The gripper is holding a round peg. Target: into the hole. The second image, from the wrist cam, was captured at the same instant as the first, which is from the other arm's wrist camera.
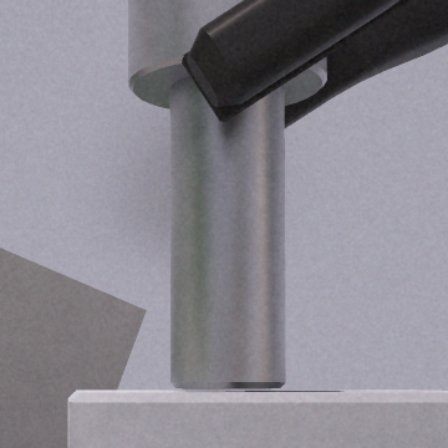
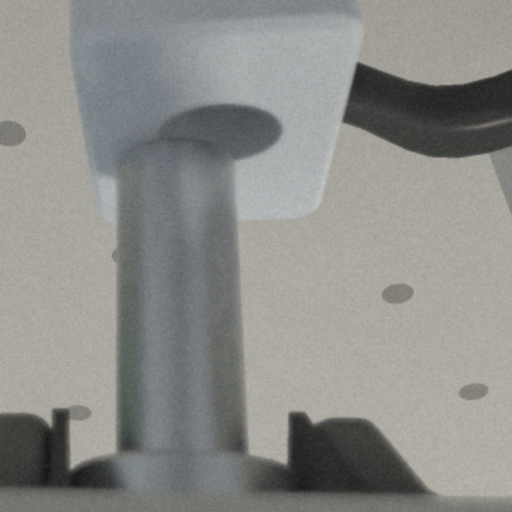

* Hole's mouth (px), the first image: (286, 391)
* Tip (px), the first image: (227, 388)
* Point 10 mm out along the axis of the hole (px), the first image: (285, 294)
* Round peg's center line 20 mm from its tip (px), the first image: (227, 202)
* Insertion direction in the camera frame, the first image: [0.00, 1.00, -0.02]
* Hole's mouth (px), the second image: (219, 134)
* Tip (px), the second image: (175, 162)
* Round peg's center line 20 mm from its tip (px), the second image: (179, 345)
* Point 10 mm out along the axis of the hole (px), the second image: (224, 225)
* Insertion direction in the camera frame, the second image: [0.03, -0.90, 0.43]
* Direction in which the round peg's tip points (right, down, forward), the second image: [0.04, -0.90, 0.43]
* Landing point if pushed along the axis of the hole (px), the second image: (174, 160)
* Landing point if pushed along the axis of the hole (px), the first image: (227, 390)
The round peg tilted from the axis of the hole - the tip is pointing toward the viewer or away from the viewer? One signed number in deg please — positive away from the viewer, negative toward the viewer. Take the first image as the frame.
-1
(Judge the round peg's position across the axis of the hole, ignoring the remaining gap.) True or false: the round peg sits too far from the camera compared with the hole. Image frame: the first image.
True
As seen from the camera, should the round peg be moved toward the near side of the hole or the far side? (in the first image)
near
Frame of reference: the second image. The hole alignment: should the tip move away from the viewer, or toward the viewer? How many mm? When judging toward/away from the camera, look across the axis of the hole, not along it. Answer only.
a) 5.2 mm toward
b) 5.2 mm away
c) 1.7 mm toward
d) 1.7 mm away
a
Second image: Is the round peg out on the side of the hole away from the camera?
Yes
